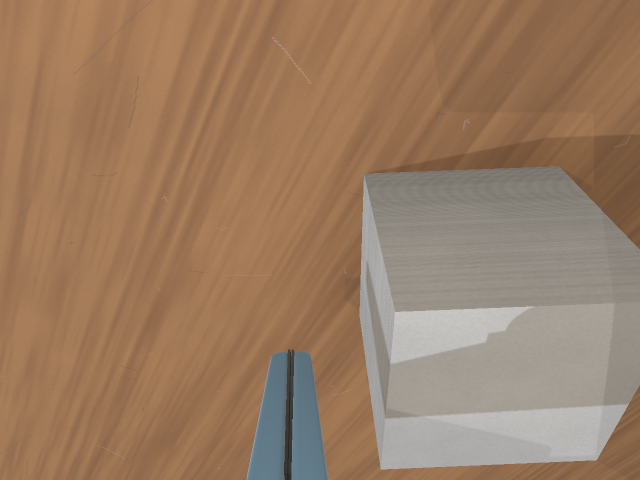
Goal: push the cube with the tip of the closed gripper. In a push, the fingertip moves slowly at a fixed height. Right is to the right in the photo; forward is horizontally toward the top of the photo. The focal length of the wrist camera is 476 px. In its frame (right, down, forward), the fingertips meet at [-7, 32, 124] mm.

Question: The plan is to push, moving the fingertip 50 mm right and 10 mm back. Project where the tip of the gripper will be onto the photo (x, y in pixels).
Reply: [475, 382]

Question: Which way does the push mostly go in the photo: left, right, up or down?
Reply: right

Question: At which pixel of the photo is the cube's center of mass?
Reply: [474, 310]

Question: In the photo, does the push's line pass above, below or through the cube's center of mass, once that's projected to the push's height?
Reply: Below it

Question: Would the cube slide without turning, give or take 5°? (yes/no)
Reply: no
